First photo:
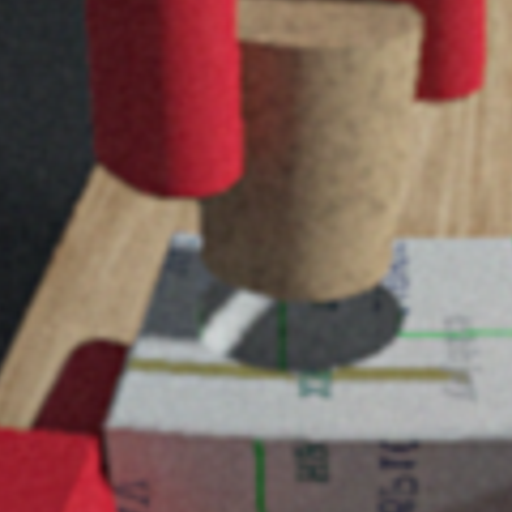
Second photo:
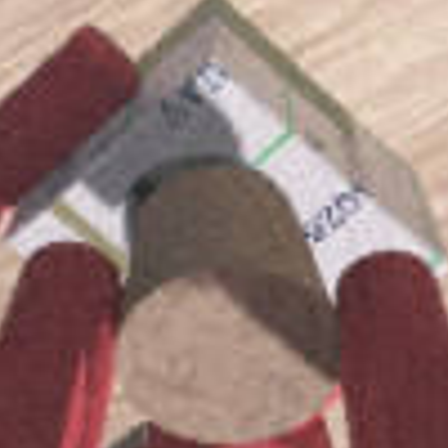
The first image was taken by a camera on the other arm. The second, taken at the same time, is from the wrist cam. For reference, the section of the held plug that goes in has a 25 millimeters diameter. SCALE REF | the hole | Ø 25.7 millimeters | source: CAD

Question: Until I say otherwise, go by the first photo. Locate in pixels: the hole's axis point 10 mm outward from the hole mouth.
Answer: (298, 244)
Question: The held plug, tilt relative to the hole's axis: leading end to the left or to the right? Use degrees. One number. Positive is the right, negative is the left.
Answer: -2
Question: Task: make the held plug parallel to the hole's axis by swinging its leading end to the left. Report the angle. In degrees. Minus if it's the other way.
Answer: -2
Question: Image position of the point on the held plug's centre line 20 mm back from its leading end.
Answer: (301, 104)
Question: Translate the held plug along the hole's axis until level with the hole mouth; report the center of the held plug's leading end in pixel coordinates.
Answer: (296, 300)
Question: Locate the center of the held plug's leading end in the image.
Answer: (295, 254)
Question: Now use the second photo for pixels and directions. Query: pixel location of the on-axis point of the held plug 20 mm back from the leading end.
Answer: (225, 311)
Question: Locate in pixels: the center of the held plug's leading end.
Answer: (218, 237)
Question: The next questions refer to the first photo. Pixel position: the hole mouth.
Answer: (298, 313)
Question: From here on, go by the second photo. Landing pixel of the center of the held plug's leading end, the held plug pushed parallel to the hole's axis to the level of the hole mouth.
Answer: (218, 215)
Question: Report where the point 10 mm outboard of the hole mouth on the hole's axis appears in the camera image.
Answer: (204, 263)
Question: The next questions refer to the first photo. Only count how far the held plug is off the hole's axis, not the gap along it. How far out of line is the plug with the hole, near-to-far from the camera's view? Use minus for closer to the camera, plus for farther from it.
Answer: +3 mm
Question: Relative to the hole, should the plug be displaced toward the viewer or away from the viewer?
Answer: Toward the viewer
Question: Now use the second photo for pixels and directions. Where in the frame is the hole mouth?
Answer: (205, 229)
